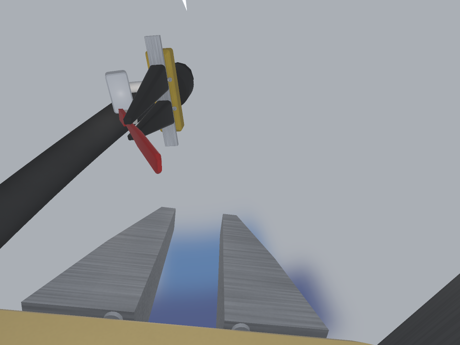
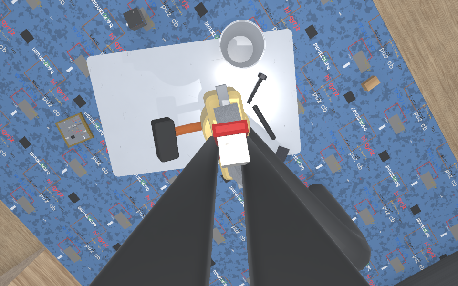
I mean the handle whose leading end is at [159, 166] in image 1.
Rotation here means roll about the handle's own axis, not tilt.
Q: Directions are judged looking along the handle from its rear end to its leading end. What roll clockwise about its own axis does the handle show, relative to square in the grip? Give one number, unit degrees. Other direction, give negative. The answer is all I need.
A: -8.8

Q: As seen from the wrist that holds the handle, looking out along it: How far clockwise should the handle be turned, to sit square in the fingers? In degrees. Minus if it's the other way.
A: 8.8
